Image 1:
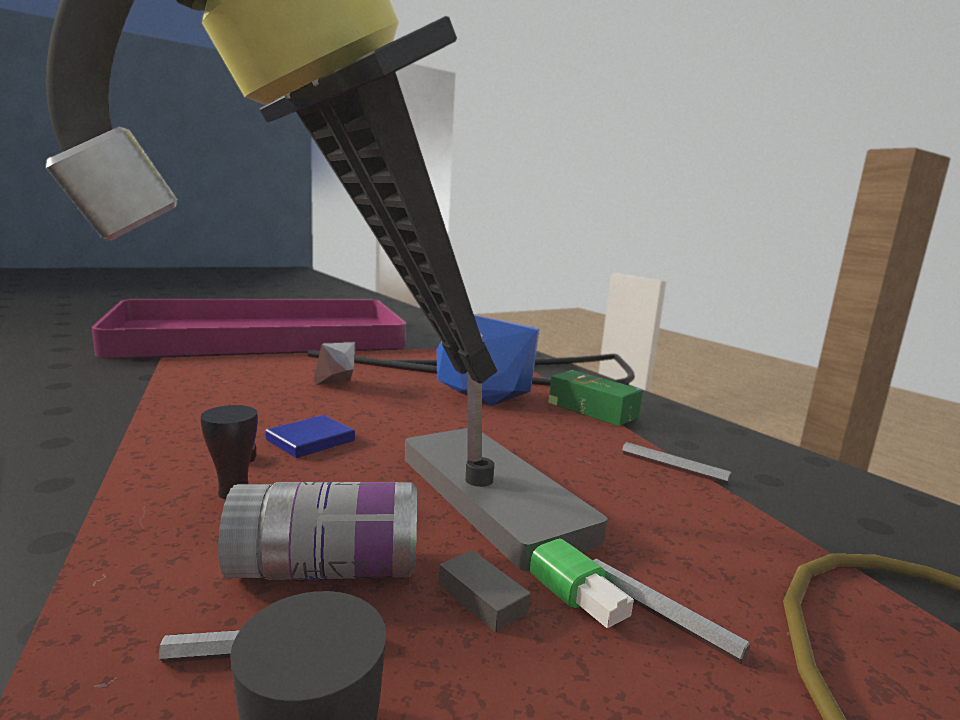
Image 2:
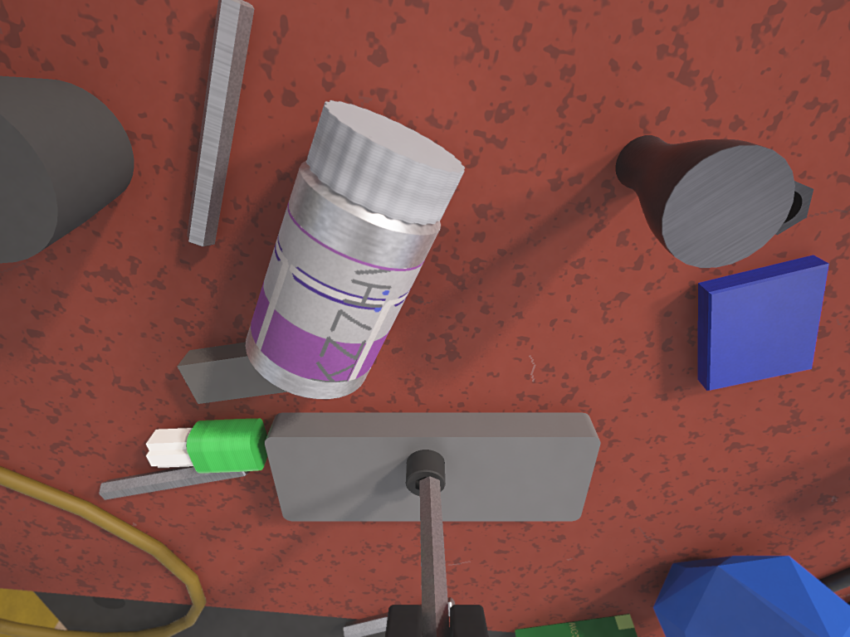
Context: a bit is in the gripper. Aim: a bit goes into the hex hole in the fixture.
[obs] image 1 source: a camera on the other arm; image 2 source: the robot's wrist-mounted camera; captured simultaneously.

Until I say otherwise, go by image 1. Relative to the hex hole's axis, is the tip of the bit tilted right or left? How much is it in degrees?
right, 3 deg

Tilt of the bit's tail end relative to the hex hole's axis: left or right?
left

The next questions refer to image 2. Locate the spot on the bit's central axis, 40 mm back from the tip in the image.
(435, 614)

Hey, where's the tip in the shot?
(429, 483)

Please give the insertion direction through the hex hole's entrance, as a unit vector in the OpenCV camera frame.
[0.00, -0.51, 0.86]

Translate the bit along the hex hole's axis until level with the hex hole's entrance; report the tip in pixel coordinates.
(429, 479)

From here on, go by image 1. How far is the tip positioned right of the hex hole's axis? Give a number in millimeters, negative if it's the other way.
-3

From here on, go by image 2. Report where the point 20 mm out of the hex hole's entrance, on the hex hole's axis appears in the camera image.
(425, 542)

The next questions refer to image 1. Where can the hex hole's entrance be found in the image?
(480, 462)

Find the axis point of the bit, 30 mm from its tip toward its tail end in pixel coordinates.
(474, 396)

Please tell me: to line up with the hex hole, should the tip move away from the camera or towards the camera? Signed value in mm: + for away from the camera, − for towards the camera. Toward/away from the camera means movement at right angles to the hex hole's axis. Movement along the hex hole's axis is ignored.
0

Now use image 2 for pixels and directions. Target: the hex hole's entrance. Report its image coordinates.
(425, 484)

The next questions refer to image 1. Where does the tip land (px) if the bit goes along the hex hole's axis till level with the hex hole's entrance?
(474, 462)

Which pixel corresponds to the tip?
(474, 459)

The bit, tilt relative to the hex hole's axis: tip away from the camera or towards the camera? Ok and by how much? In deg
0 deg

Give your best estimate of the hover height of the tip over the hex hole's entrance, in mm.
2 mm

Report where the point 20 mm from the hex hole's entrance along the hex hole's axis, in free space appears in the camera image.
(483, 421)

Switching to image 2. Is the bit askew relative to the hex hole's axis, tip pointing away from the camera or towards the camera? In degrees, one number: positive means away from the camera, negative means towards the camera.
3
